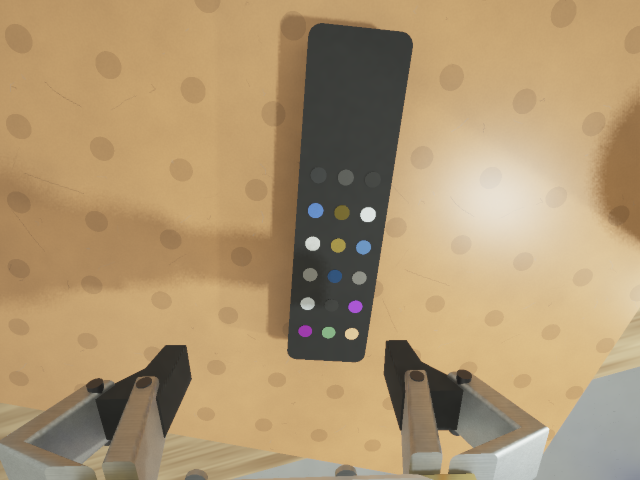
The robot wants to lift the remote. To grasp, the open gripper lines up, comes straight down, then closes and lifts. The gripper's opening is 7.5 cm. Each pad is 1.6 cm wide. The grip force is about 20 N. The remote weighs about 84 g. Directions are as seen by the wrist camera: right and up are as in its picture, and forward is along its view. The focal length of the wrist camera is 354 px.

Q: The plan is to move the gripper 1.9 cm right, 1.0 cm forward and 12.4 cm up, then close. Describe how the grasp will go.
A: It's held firmly, and lifts cleanly.
